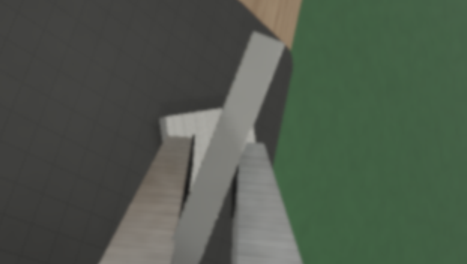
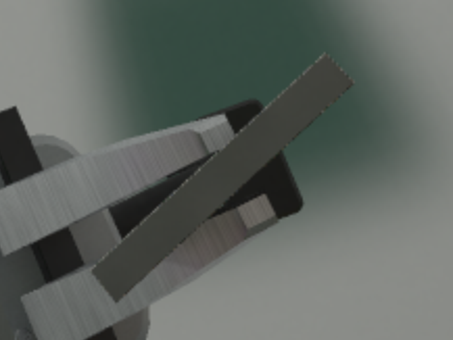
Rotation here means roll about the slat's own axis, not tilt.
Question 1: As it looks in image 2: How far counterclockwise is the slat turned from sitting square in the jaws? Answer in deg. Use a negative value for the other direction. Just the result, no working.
16
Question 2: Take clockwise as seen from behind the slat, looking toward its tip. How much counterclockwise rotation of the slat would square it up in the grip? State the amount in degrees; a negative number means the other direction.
16
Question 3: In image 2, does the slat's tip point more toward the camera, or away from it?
Toward
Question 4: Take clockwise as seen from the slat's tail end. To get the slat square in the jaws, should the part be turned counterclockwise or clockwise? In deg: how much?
Counterclockwise, 16 degrees
